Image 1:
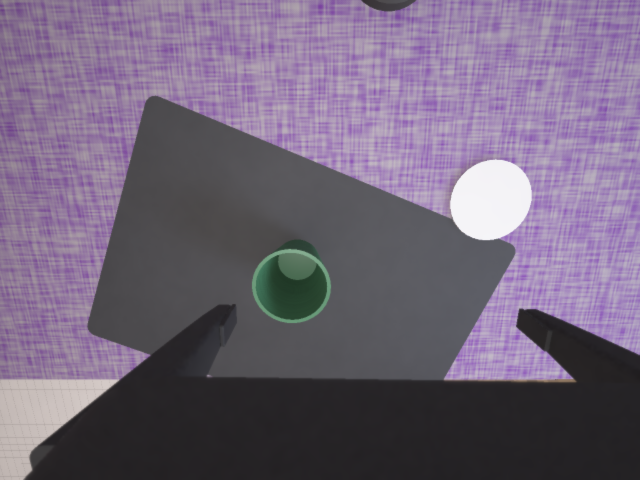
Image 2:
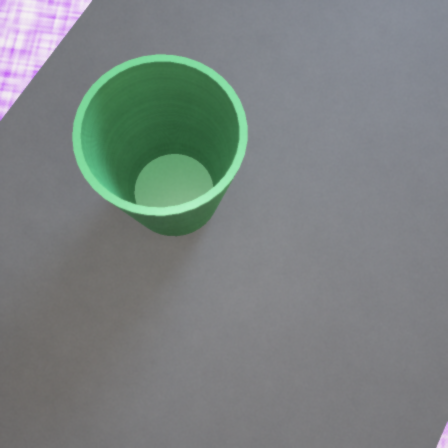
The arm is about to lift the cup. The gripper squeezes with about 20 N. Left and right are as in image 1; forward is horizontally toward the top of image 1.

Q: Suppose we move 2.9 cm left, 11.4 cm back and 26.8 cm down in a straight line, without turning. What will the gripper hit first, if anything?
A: The cup
